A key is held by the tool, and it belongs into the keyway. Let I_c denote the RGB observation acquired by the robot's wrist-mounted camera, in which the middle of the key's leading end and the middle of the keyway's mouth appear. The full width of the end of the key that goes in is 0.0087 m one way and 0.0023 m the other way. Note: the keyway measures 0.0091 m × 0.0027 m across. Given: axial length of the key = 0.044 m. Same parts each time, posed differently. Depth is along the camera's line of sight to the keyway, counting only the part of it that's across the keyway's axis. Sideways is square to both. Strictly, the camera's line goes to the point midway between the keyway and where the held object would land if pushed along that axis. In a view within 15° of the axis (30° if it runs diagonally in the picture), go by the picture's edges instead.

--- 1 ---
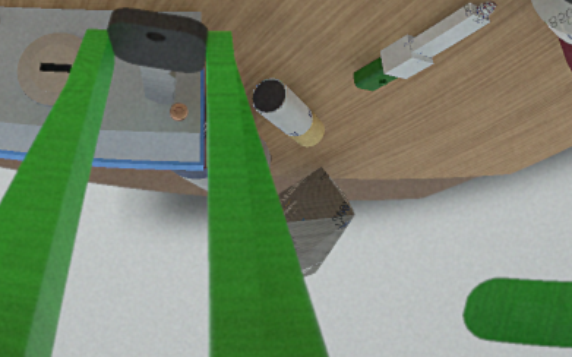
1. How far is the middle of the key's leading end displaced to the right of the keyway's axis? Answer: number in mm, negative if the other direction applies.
24
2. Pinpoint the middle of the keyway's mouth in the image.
(55, 67)
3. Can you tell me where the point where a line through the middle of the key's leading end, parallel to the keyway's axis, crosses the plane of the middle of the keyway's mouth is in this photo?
(163, 101)

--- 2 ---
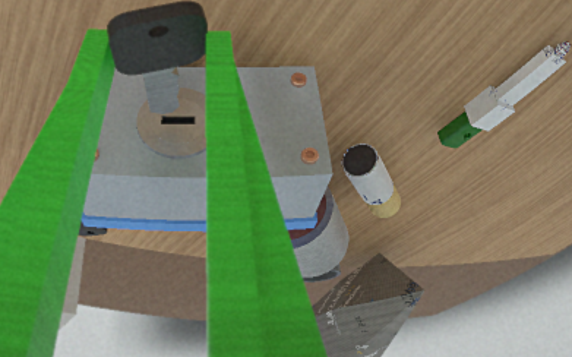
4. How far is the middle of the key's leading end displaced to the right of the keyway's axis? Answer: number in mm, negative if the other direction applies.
-3
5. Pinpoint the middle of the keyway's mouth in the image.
(178, 120)
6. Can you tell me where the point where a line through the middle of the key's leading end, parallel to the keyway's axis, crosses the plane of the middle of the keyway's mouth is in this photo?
(168, 123)

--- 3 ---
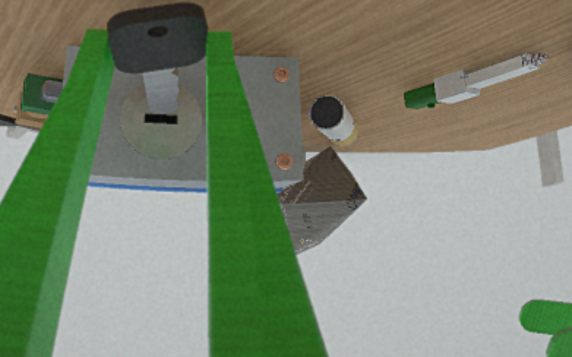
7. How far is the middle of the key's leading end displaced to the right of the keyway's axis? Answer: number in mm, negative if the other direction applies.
1
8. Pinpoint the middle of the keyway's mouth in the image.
(161, 118)
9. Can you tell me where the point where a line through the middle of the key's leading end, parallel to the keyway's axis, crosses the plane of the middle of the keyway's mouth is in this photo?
(165, 116)
